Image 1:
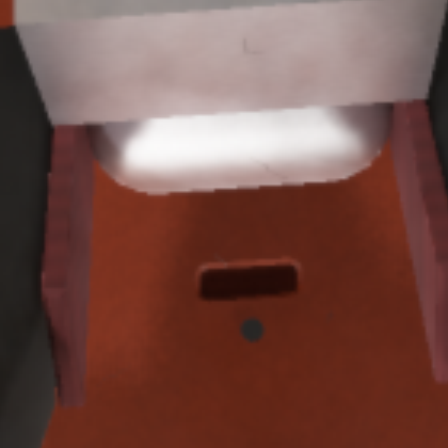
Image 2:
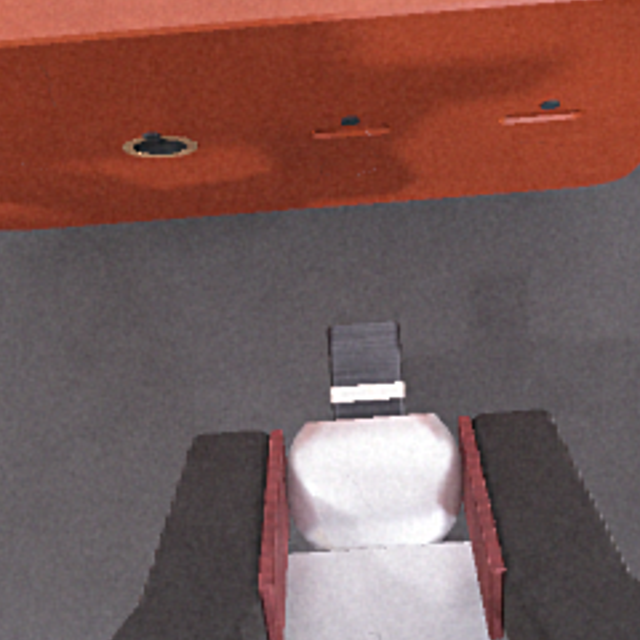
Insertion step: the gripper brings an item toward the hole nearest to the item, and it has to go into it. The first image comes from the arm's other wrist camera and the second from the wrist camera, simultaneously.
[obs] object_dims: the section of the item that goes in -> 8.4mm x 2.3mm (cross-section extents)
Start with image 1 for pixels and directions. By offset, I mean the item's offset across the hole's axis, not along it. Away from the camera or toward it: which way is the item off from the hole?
away
